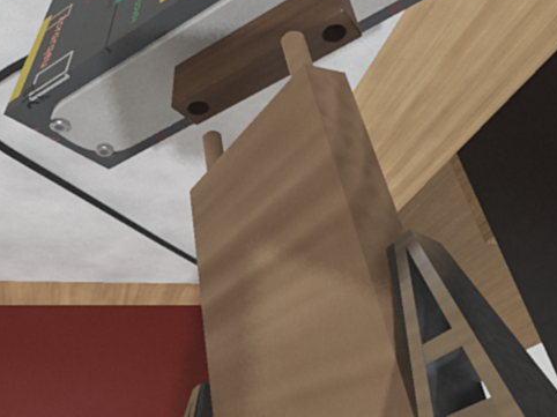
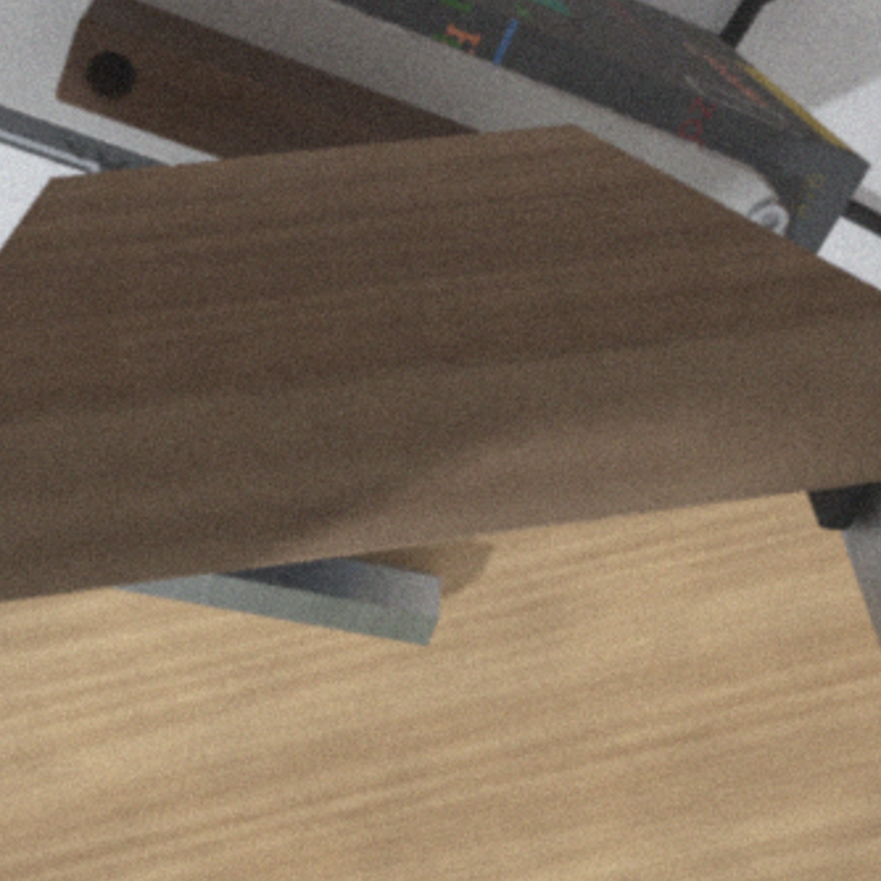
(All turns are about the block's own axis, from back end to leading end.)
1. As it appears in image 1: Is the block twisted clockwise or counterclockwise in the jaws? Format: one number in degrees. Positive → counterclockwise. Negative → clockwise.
+5
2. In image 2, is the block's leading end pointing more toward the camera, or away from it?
away
